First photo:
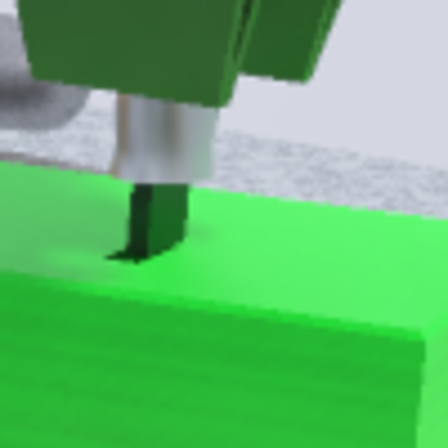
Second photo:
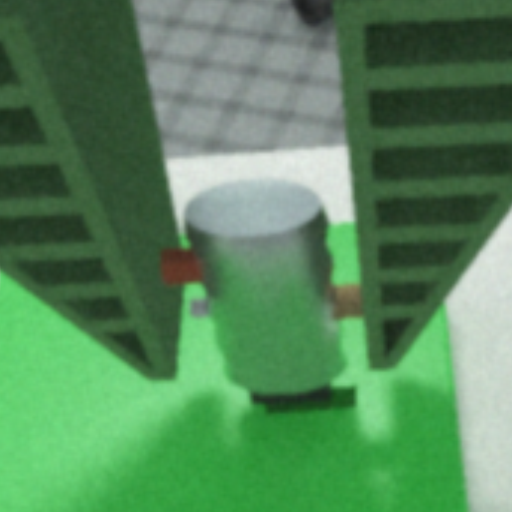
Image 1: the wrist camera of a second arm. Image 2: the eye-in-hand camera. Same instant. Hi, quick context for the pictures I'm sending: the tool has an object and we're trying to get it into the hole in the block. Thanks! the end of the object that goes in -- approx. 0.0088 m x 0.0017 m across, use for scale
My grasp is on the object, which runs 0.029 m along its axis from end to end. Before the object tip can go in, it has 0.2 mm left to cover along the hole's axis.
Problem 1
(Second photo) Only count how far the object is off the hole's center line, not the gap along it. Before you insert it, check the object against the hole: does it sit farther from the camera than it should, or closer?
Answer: Farther
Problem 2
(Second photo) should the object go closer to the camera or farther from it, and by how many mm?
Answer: closer to the camera, 0.8 mm
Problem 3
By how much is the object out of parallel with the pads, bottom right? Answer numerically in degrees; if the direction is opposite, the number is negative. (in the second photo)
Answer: 1
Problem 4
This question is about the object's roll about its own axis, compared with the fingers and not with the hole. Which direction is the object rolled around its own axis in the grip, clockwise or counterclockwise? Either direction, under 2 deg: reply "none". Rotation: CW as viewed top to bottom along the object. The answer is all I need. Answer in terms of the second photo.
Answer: none
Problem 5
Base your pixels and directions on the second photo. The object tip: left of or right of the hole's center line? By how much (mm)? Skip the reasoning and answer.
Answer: 1.9 mm left
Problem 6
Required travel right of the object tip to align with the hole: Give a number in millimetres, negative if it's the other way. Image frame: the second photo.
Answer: 1.9
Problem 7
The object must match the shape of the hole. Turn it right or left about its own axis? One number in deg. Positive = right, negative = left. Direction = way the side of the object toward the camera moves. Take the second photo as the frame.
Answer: 1
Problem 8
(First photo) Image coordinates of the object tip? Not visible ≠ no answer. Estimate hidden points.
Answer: (155, 247)
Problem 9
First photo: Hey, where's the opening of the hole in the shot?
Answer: (141, 252)
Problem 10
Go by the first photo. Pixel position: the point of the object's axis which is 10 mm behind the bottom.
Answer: (167, 118)
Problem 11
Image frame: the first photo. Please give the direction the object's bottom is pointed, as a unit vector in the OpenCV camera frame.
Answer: [-0.08, 0.99, 0.08]
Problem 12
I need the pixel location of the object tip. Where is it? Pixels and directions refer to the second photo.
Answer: (292, 396)
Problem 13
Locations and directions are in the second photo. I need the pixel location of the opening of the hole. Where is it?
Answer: (310, 399)
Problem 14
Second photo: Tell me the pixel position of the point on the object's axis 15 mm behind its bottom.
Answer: (273, 308)
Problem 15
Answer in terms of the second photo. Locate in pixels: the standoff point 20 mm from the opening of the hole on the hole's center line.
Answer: (288, 277)
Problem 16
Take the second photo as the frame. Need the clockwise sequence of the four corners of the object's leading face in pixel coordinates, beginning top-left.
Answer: (253, 392), (330, 388), (330, 400), (253, 404)
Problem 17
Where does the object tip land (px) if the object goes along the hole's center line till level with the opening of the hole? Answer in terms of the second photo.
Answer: (292, 397)
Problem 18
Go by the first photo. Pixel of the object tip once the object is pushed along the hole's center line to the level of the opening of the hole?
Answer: (155, 249)
